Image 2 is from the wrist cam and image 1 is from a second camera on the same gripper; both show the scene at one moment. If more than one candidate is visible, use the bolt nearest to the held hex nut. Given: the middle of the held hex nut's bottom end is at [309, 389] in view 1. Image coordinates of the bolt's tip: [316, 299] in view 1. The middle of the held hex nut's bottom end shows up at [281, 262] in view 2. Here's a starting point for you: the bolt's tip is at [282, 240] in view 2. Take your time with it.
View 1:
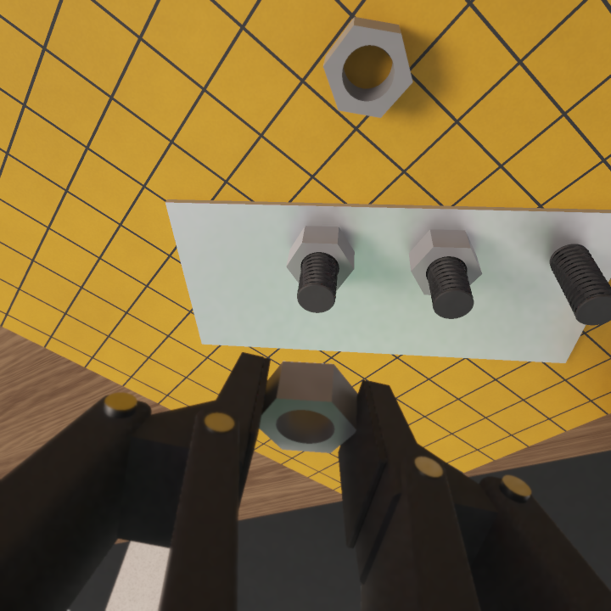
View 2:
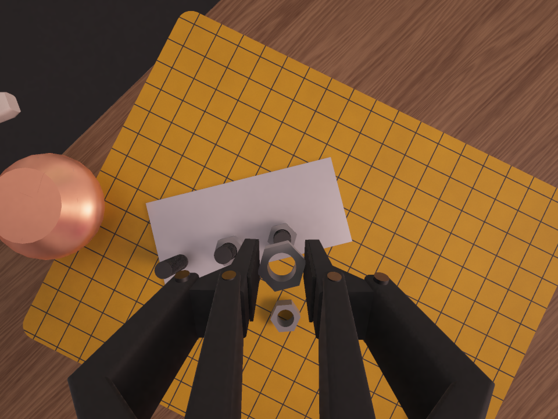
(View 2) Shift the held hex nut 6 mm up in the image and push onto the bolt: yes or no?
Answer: Yes. It's already straight, so go ahead.
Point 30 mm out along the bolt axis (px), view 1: [306, 377]
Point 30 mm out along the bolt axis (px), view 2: [282, 247]
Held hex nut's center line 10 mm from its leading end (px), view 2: [281, 267]
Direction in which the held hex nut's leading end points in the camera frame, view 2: [0.00, 0.02, 1.00]
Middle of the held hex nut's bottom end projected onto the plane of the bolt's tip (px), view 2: [281, 249]
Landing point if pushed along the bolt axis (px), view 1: [321, 285]
